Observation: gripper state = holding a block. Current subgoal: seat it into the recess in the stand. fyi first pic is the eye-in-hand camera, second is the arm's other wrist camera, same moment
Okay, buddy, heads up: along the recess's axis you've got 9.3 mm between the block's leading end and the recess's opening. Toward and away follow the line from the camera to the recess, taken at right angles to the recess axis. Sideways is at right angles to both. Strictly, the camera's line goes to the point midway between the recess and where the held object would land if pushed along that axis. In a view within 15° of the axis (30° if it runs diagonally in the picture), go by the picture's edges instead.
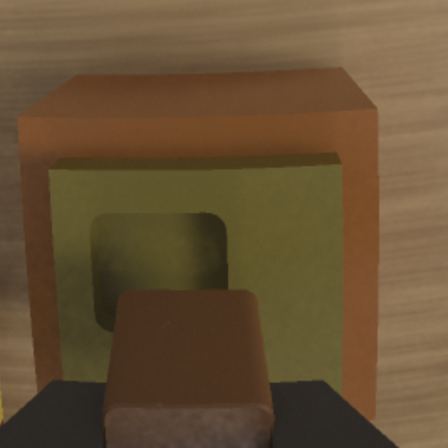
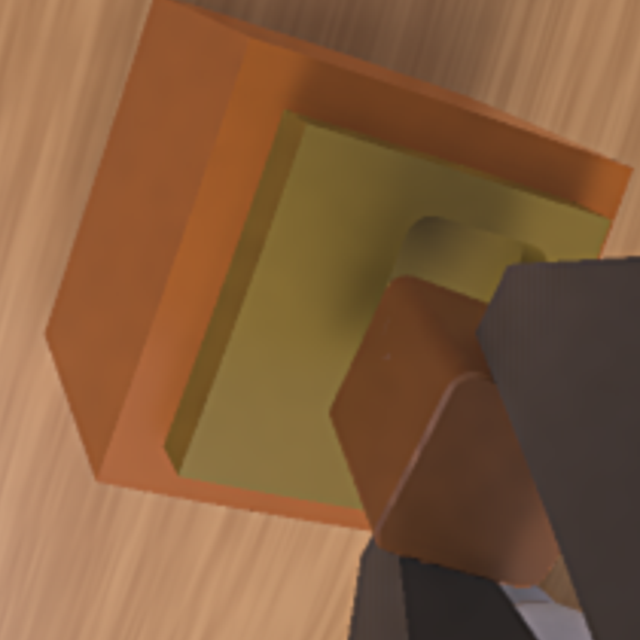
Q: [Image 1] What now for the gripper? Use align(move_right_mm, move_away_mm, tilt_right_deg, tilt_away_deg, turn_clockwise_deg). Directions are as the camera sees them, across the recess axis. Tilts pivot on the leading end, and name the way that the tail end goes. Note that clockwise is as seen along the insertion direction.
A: align(-5.3, -4.7, -5, -9, -2)
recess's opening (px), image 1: (159, 275)
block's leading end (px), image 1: (187, 342)
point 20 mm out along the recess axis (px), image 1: (141, 338)
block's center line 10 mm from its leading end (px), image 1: (187, 391)
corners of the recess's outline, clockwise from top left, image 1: (88, 212), (226, 212), (229, 333), (95, 332)
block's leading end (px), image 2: (434, 373)
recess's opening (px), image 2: (456, 311)
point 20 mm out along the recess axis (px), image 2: (551, 389)
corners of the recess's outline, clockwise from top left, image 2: (415, 209), (554, 251), (492, 404), (352, 373)
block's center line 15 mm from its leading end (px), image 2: (477, 445)
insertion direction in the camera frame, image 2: [-0.14, -0.25, 0.96]
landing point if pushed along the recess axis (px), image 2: (396, 337)
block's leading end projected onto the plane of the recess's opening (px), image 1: (192, 313)
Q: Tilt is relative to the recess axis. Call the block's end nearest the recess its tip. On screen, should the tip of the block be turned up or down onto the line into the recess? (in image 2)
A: down
